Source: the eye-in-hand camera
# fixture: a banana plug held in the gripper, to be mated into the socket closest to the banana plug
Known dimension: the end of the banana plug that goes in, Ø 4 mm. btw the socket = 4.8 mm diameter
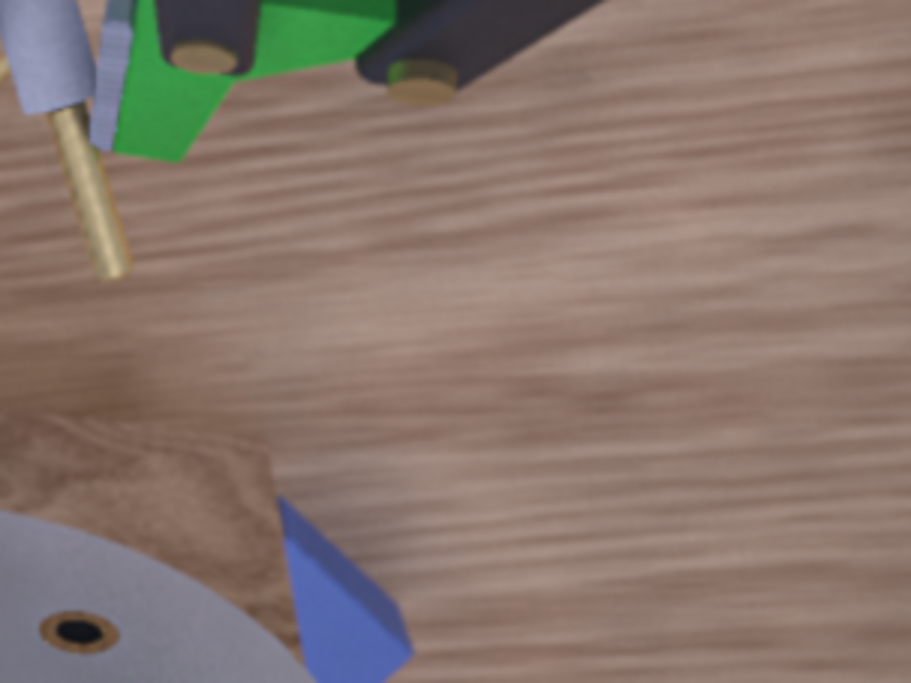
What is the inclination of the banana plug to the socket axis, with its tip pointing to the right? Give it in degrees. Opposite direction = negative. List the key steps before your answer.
Tip at (115, 275)
20 mm back along its center line: (57, 80)
If it were straight, that would be at (130, 70)
The difference has a component of 71.9 px to the left
At about 10.48 px/mm, that's 71.9 / 10.48 = 6.9 mm
Its tail end leans asin(6.9 / 20) = 20° that way, so its tip points to the right
=> 20

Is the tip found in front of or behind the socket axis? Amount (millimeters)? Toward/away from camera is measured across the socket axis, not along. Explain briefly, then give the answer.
Tip at (115, 275), socket at (79, 632)
Gap along the axis ≈ 35.1 mm
Pushed straight in, it lands at (90, 623)
Its miss has a component of 10.0 px away from the viewer
Scale that way ≈ 5.27 px/mm
Offset = 10.0 / 5.27 = 1.9 mm
=> 1.9 mm behind

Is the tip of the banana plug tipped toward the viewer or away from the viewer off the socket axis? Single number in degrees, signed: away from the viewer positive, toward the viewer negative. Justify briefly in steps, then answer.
If it were straight, the banana plug would be seen about 77° from end-on
It's seen about 72° from end-on
Its tail end leans 77 - 72 = 5° toward the viewer, so its tip points away from the viewer
=> 5

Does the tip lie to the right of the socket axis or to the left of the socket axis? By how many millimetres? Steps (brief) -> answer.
Tip at (115, 275), socket at (79, 632)
Gap along the axis ≈ 35.1 mm
Pushed straight in, it lands at (90, 623)
Its miss has a component of 10.7 px to the right
Scale that way ≈ 10.17 px/mm
Offset = 10.7 / 10.17 = 1.1 mm
=> 1.1 mm right
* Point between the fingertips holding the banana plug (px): (36, 69)
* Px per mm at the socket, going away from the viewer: 5.4
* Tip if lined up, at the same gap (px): (104, 279)
